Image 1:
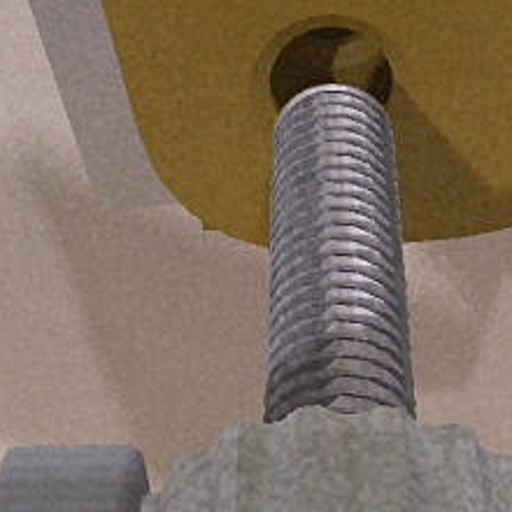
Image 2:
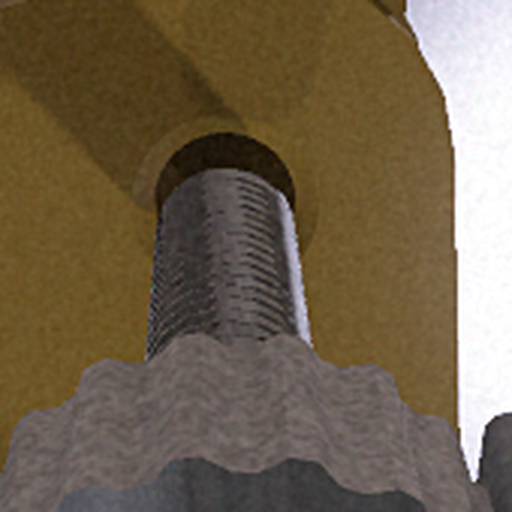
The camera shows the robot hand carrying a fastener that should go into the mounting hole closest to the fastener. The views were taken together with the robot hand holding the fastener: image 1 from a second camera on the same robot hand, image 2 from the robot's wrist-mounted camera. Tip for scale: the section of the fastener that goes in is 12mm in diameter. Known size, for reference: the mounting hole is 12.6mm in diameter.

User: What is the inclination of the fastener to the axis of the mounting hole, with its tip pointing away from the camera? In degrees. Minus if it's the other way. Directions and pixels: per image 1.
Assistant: 0

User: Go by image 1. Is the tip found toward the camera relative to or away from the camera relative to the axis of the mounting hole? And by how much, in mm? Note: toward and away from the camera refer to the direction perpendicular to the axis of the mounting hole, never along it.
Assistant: Away, 0.3 mm
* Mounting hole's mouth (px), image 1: (331, 95)
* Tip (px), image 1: (333, 136)
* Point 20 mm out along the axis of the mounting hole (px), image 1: (334, 220)
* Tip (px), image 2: (225, 233)
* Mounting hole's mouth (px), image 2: (225, 208)
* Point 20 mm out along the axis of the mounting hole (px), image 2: (227, 302)
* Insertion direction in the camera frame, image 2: [-0.02, -0.56, 0.83]
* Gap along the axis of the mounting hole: 6.7 mm
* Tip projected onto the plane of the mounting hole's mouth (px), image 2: (224, 205)
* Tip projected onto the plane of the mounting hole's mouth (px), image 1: (332, 97)
